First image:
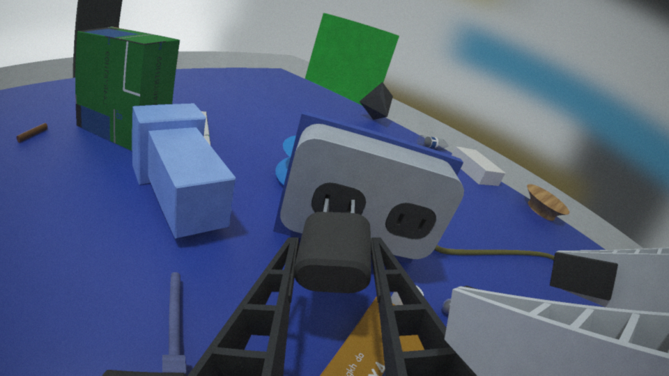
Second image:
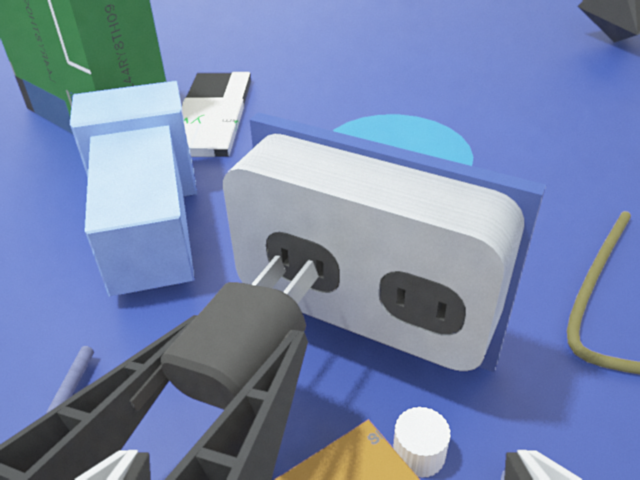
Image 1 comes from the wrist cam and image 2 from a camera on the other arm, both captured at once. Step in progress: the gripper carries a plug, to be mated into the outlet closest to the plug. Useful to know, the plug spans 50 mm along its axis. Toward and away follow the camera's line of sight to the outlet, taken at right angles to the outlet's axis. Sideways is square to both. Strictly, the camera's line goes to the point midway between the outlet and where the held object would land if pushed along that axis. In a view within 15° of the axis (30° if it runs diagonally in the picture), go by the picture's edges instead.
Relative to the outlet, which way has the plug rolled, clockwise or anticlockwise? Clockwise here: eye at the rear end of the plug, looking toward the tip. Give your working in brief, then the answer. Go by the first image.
Across its tip, its midline runs from [325, 203] to [354, 204]
Matched to the outlet, that would run from [326, 200] to [353, 207]
So it's rolled about 16° anticlockwise
Answer: anticlockwise
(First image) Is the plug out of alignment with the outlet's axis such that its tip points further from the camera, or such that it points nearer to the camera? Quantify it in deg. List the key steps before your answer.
If it were straight, the plug would be seen about 32° from end-on
It's seen about 35° from end-on
Its rear end leans 35 - 32 = 3° further from the camera, so its tip points nearer to the camera
Answer: nearer, 3 degrees
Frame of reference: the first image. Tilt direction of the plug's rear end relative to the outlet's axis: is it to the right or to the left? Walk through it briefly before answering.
Tip at [340, 204]
30 mm back along its center line: [335, 244]
If it were straight, that would be at [339, 242]
The difference has a component of 3.6 px to the left
At about 2.4 px/mm, that's 3.6 / 2.4 = 1.5 mm
Its rear end leans asin(1.5 / 30) = 3° that way, so its tip points to the right
Answer: left
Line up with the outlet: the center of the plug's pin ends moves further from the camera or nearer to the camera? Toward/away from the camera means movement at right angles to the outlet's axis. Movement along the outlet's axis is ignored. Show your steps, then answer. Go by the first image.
The first image: tip at [340, 204], outlet at [338, 203]
The second image: tip at [297, 265], outlet at [302, 263]
Let g be the gap along the axis, d the offset away from the first image's camera, and s the offset to the right in the first image
s ≈ 0.8 mm
In the first image it looks 0.2 mm out along the axis: 0.53 g + 0.85 d = 0.2
In the second image it looks 1.4 mm out along the axis: 0.78 g + 0.45 d - 0.43 s = 1.4
Solving: g = 3.3 mm, d = -1.8 mm
Answer: further
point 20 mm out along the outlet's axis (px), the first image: [337, 227]
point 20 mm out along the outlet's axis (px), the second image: [269, 304]
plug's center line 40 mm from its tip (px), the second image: [222, 359]
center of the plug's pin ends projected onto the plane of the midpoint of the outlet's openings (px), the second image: [302, 258]
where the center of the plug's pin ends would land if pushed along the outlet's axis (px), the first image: [340, 200]
